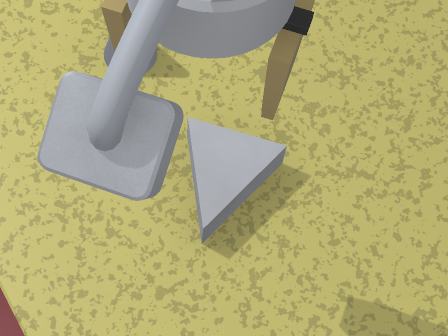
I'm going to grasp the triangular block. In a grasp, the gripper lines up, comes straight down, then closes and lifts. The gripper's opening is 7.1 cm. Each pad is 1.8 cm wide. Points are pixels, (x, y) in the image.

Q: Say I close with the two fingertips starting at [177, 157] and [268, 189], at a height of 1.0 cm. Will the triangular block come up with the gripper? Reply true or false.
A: true
